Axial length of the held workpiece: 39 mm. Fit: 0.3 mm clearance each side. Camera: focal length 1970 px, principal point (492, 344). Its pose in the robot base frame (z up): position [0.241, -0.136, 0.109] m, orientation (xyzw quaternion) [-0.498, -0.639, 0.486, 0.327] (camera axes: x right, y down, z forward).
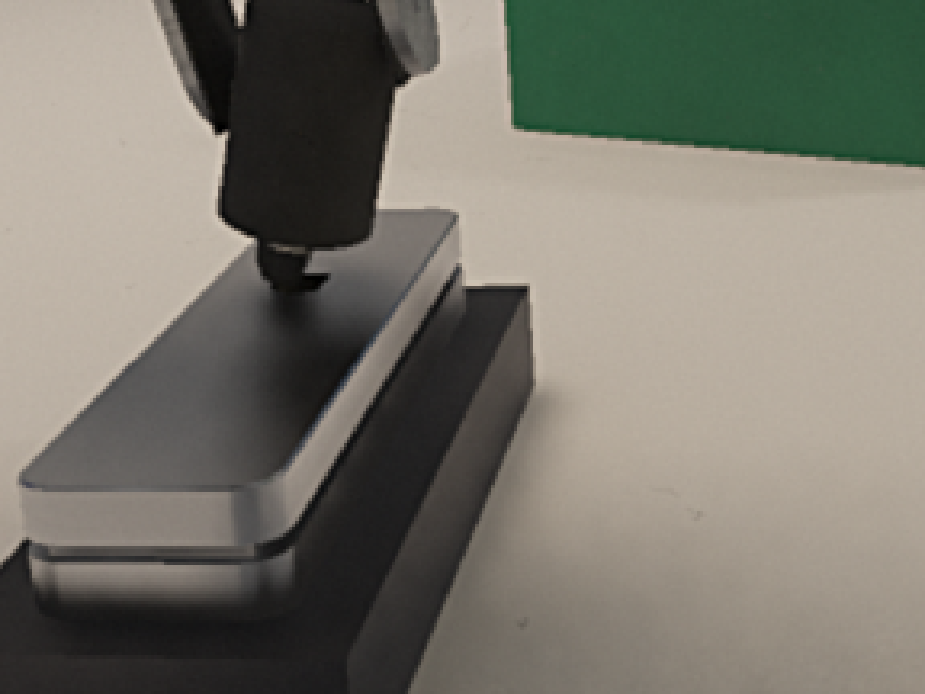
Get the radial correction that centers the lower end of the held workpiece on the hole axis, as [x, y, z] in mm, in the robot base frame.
[-0.3, 2.6, 0.0]
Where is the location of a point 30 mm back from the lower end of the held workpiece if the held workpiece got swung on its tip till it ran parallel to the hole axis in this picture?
(264, 65)
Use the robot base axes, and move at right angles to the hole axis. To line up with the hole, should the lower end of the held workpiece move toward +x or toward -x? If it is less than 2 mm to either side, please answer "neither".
neither
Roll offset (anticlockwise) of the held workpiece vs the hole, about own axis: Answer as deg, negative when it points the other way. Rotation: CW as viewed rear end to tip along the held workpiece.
6
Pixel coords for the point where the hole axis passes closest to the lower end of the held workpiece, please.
(304, 277)
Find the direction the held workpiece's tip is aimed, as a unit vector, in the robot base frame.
[0.02, -0.25, -0.97]
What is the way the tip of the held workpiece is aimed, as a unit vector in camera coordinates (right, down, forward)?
[-0.18, 0.92, 0.36]
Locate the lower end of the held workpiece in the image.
(286, 278)
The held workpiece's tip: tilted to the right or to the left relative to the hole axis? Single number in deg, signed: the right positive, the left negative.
-14
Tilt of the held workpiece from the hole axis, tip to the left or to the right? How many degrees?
Left, 14°
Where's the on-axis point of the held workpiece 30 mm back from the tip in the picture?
(318, 70)
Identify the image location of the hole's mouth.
(304, 283)
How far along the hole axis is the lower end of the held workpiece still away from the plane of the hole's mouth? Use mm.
1 mm
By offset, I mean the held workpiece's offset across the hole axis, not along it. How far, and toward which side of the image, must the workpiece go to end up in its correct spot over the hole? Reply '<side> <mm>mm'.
right 3mm
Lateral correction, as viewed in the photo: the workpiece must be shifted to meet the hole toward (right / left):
Right
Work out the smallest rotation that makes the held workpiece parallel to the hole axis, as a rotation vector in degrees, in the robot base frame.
[15, 1, 0]
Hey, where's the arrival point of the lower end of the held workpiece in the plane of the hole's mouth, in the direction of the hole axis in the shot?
(286, 283)
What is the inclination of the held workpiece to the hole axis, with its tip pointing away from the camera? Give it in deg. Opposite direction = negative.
5
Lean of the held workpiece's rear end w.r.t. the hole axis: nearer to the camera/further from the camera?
Nearer
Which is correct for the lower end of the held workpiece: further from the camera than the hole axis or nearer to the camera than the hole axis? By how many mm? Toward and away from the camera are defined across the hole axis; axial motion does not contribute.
Further, 1 mm
